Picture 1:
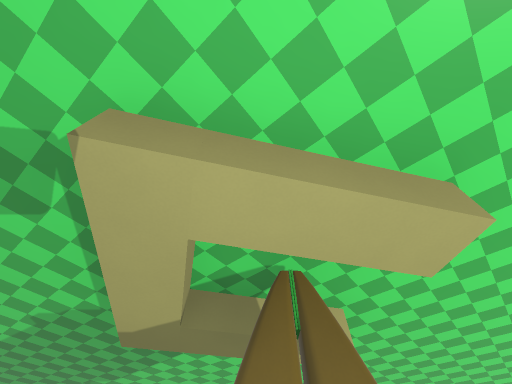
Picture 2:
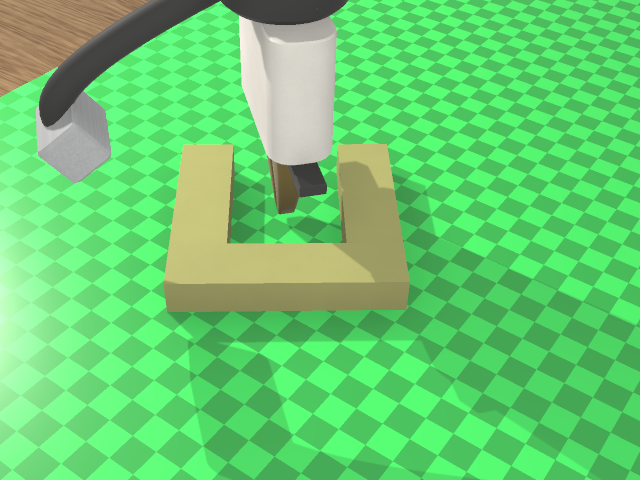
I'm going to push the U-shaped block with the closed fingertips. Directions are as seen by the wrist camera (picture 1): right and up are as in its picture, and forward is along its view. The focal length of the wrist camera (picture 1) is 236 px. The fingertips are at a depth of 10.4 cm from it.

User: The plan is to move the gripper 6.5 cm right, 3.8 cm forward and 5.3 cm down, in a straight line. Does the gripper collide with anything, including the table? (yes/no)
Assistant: yes
